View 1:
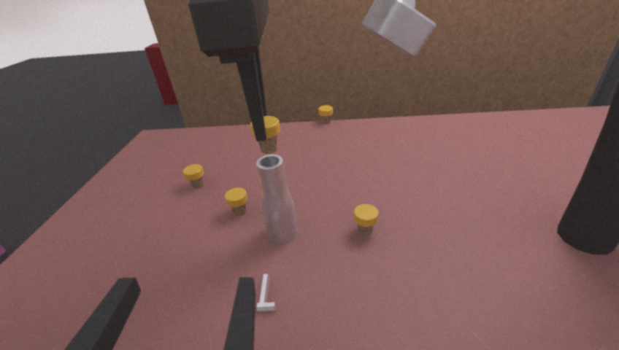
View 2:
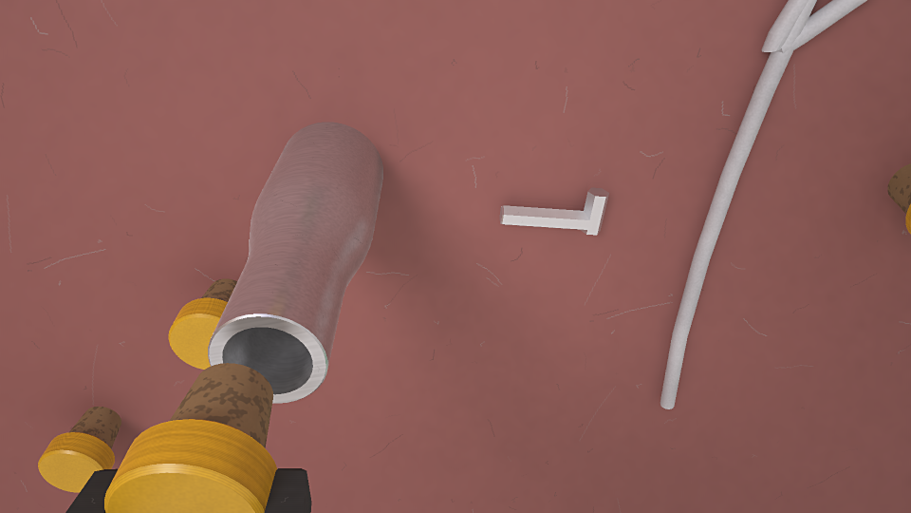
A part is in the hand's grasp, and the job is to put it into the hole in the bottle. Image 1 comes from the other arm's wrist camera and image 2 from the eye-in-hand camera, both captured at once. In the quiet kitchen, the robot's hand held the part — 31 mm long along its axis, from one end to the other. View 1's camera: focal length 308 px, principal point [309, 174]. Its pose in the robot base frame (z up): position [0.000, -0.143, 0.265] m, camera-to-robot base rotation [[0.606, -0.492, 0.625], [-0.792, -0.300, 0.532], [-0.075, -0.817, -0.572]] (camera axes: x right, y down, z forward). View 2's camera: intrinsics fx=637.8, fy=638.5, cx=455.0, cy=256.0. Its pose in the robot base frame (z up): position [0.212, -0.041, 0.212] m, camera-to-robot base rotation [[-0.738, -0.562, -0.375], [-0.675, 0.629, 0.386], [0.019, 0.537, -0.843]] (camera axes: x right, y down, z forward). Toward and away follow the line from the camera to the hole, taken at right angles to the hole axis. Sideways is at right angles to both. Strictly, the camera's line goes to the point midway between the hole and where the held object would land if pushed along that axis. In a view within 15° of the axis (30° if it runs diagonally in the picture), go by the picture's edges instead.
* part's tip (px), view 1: [269, 149]
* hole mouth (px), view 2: [267, 362]

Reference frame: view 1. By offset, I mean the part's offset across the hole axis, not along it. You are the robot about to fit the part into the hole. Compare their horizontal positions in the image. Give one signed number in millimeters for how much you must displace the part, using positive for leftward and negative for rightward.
+1.7 mm

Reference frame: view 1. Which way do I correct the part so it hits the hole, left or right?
left
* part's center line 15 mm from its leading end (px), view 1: [266, 136]
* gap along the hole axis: 10.7 mm
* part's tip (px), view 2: [234, 392]
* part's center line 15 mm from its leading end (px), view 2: [212, 448]
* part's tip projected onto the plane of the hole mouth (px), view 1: [270, 158]
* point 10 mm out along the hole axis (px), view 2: [257, 393]

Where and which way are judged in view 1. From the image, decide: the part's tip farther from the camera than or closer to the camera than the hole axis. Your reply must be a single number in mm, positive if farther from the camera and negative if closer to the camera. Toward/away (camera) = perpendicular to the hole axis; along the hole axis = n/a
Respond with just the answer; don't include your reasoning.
4.2

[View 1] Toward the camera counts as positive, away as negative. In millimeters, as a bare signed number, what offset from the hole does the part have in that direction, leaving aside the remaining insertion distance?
-4.2
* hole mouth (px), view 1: [269, 161]
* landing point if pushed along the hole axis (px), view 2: [247, 358]
